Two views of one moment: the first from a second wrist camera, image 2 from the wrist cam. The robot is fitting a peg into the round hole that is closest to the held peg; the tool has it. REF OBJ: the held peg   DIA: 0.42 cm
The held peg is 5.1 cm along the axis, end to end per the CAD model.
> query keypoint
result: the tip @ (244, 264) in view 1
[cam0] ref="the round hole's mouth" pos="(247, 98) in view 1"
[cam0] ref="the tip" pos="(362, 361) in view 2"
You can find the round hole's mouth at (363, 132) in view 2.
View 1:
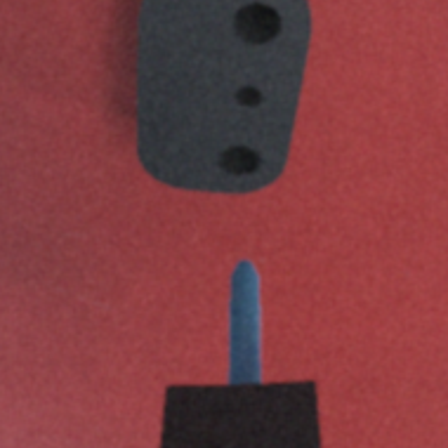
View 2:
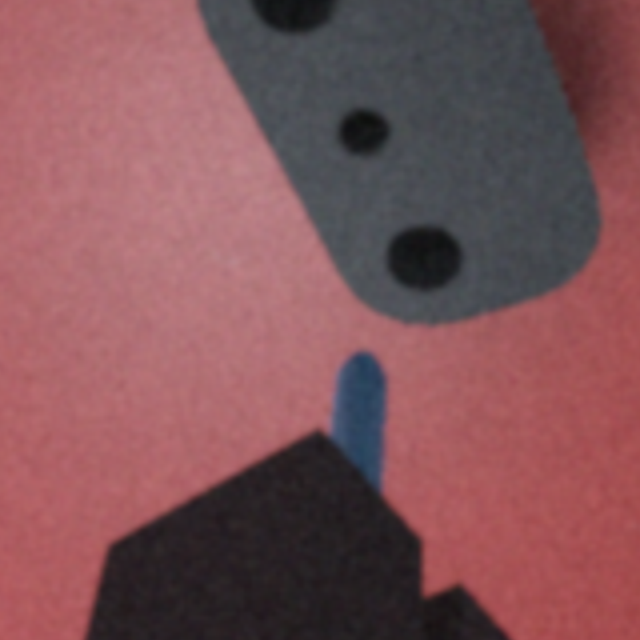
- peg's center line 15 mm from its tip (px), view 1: (244, 351)
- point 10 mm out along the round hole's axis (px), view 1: (246, 132)
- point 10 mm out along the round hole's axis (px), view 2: (361, 172)
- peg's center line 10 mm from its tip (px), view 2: (357, 440)
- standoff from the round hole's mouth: 41.4 mm
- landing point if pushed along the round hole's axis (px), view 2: (373, 144)
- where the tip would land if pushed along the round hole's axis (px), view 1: (246, 91)
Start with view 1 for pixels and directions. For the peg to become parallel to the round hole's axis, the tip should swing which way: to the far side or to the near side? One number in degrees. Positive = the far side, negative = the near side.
0
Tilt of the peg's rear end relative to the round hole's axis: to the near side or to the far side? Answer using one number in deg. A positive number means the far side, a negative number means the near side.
0
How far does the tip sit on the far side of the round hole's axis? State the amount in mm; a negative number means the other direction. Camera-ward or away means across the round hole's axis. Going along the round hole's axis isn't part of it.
-1.8
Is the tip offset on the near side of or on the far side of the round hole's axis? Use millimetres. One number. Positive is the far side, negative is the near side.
-1.8
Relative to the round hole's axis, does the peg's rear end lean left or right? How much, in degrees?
0°
